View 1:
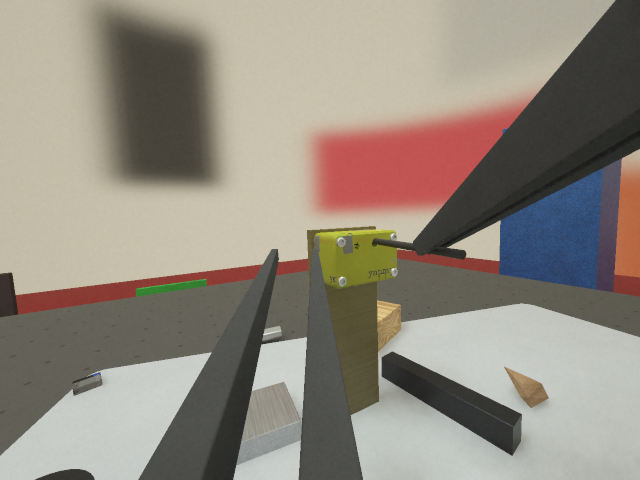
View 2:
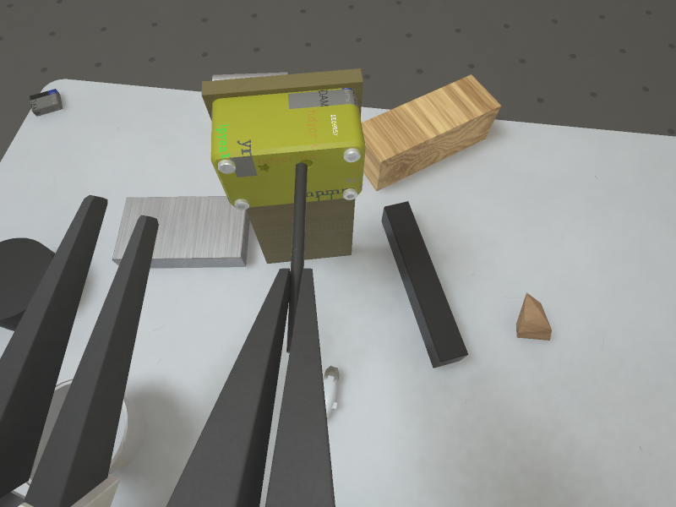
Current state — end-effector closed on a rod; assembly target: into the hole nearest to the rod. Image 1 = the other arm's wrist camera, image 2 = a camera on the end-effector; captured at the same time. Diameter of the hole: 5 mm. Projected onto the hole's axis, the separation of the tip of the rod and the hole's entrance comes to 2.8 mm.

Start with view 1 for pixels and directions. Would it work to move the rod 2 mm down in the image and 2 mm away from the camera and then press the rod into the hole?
Not yet. Tilt the rod's back end 2.2 degrees up in the image and 6.1 degrees away from the camera, pivoting on its tip. Then make that move, and push it straight in.
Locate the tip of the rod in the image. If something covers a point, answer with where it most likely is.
[375, 241]
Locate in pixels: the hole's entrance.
[374, 244]
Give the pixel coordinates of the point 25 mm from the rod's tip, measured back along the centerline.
[398, 244]
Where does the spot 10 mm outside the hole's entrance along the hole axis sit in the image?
[384, 245]
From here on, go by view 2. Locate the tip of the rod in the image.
[301, 166]
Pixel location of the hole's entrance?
[306, 164]
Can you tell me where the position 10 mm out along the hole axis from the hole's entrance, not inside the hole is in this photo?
[308, 185]
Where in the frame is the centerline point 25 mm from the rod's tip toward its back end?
[299, 225]
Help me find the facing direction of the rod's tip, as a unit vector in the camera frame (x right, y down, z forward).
[0.00, -0.91, 0.40]
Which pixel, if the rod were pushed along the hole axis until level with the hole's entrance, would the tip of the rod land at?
[301, 160]
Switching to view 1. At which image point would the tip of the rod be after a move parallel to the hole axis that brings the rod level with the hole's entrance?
[372, 240]
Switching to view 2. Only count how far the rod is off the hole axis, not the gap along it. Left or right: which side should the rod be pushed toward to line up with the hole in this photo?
right
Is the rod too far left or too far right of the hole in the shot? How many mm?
Left, 2 mm
